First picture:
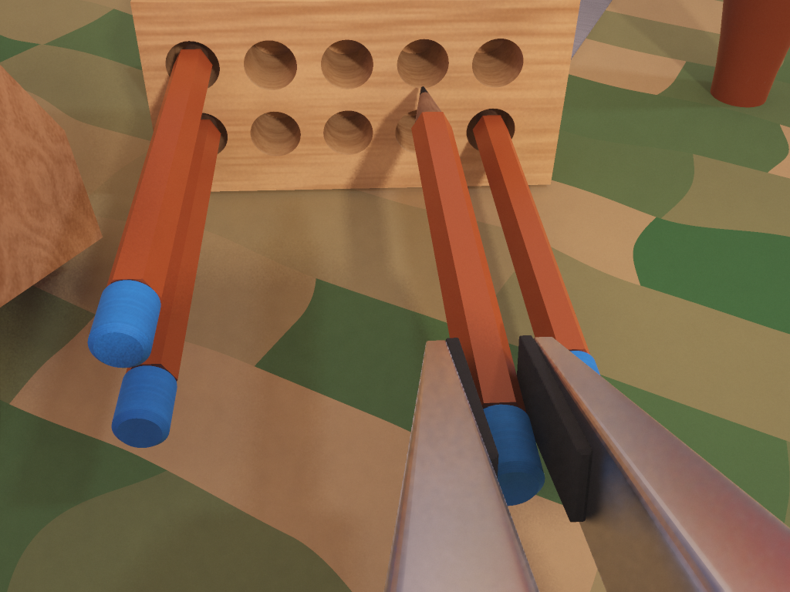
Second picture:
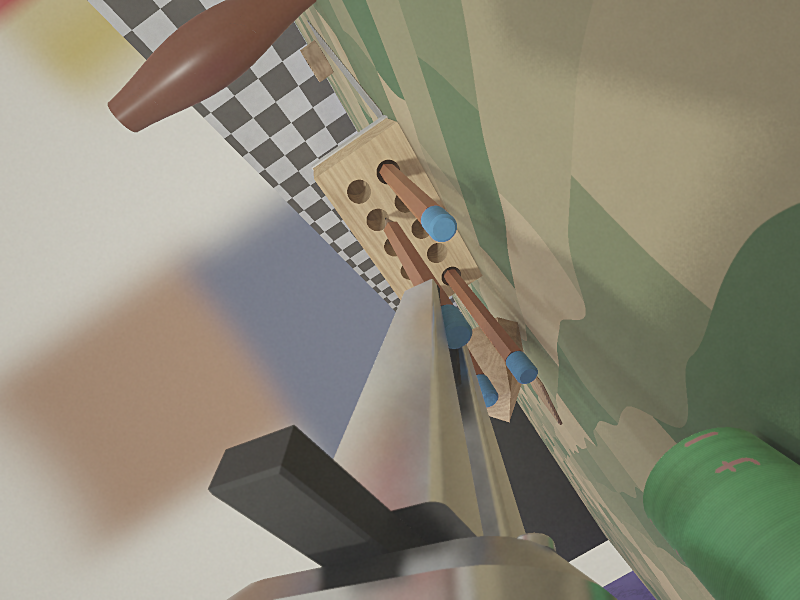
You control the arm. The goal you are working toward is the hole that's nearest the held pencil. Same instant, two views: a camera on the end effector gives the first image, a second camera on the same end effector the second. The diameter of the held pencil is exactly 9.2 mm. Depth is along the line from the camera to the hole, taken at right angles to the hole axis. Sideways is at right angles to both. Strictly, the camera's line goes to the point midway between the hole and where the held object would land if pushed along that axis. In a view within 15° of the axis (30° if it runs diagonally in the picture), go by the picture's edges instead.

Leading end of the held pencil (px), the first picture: (422, 88)
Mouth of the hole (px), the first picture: (422, 64)
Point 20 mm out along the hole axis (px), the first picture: (431, 101)
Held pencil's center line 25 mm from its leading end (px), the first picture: (434, 138)
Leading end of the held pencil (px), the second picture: (385, 218)
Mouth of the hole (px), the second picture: (377, 220)
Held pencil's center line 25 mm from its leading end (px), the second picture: (394, 232)
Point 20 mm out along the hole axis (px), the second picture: (383, 231)
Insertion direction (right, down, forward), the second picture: [-0.20, -0.44, 0.87]
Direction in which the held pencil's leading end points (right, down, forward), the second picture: [-0.20, -0.44, 0.87]
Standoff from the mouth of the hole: 4.3 mm
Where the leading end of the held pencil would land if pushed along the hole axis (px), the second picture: (384, 216)
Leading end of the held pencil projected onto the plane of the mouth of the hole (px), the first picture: (421, 80)

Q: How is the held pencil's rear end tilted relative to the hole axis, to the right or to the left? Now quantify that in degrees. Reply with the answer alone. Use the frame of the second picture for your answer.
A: 0 degrees
